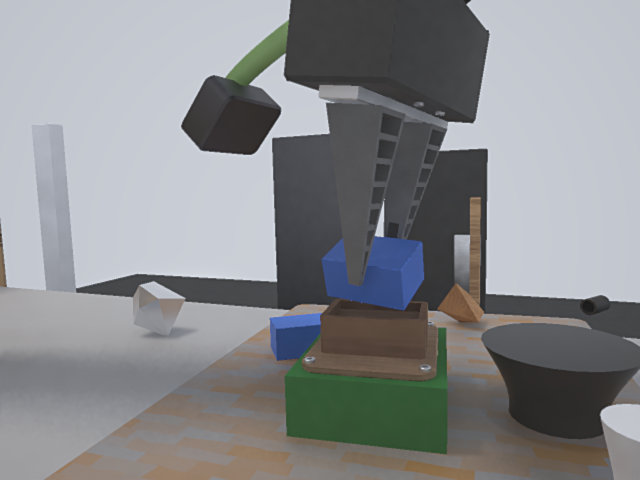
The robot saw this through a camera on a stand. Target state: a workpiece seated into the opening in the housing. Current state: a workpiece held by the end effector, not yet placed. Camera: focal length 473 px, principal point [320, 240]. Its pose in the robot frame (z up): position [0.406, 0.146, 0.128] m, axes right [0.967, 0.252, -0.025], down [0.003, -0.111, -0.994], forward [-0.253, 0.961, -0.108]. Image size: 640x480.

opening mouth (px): [376, 308]
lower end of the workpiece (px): [375, 287]
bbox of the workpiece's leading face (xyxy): [327, 267, 424, 310]
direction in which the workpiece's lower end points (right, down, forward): [0.14, 0.88, 0.45]
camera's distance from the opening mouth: 28.1 cm
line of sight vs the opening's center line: 75°
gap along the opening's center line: 13 mm
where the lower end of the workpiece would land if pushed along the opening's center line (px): [376, 308]
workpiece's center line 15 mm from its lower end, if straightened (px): [375, 262]
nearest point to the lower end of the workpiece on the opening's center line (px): [375, 287]
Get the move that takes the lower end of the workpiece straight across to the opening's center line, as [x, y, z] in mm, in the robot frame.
[0.0, -0.3, 0.0]
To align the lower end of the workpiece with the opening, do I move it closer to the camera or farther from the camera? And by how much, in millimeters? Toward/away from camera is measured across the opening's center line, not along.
Unclear from this view: probably between 3 mm closer and 7 mm farther. I'd look again from closer, or from another side.
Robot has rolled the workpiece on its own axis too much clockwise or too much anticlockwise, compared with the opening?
clockwise
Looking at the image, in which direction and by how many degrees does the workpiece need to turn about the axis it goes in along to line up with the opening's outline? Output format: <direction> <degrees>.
counterclockwise 17
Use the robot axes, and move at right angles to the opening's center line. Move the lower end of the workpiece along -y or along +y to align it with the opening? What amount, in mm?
0 mm
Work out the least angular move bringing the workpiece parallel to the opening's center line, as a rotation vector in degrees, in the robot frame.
[-21, 2, 0]
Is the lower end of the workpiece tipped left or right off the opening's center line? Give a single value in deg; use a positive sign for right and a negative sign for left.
5
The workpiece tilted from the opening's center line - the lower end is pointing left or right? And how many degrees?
5° right
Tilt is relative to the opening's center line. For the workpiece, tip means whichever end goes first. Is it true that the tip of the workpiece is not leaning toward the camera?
Yes
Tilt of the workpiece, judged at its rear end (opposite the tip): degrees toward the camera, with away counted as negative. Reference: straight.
21°
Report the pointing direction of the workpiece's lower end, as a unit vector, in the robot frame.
[0.03, 0.37, -0.93]
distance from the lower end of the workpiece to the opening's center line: 0 mm
